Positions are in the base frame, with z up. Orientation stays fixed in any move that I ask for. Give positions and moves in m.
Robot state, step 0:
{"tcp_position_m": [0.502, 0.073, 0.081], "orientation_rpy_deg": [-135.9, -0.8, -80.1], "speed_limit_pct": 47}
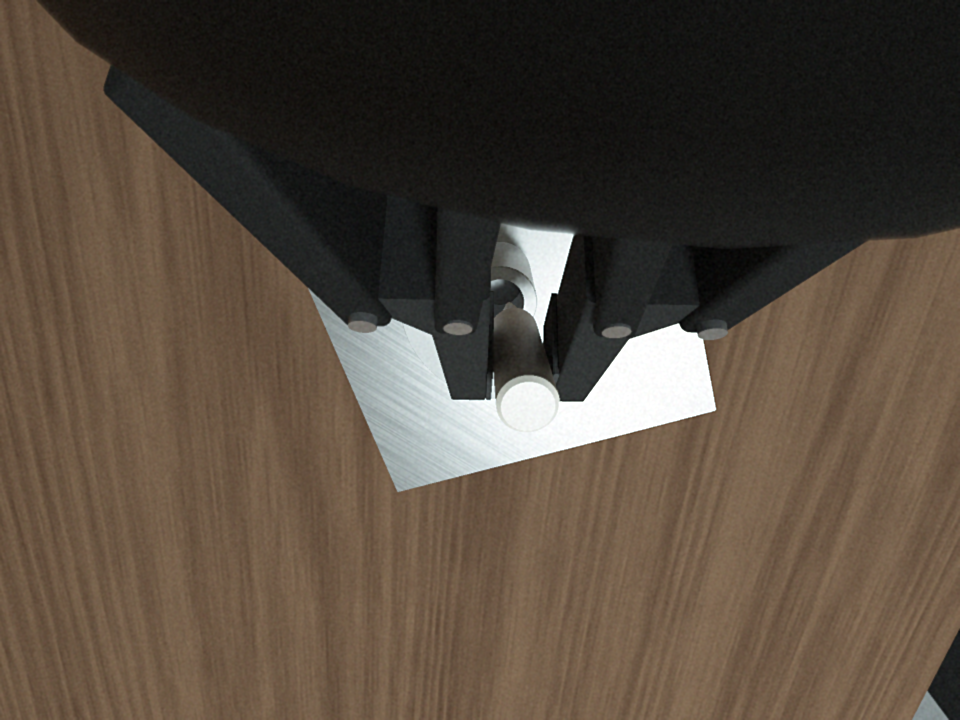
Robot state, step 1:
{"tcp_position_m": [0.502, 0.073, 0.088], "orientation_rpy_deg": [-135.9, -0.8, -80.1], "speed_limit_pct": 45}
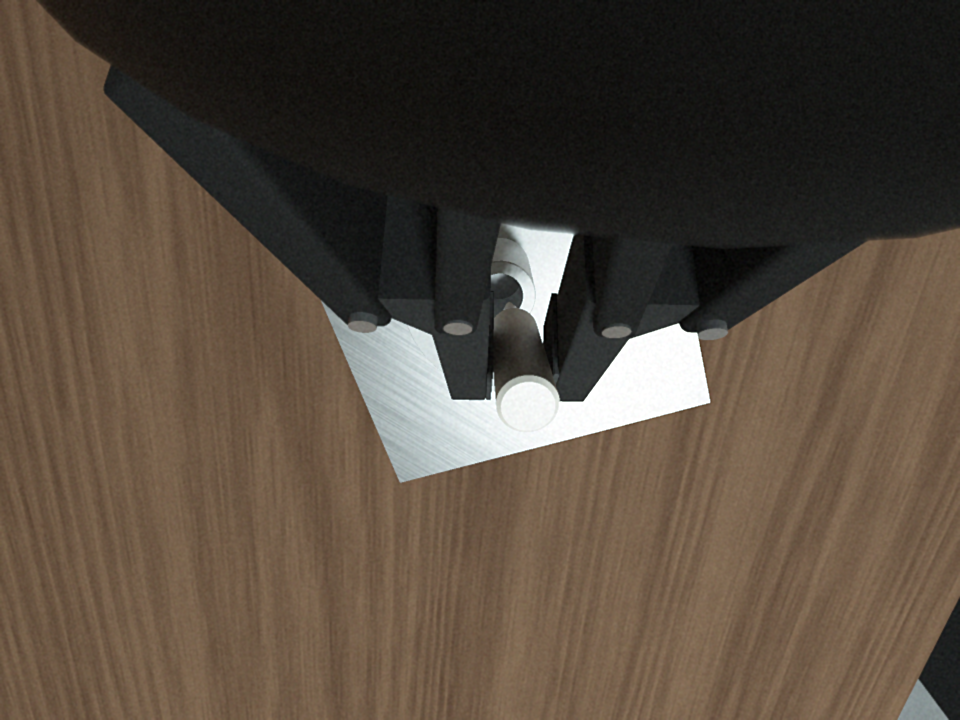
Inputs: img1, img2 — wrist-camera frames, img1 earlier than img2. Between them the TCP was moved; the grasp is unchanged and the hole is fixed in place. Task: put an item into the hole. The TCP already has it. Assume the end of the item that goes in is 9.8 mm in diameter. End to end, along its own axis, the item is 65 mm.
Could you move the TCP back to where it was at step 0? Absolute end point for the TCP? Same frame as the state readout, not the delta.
[0.502, 0.073, 0.081]
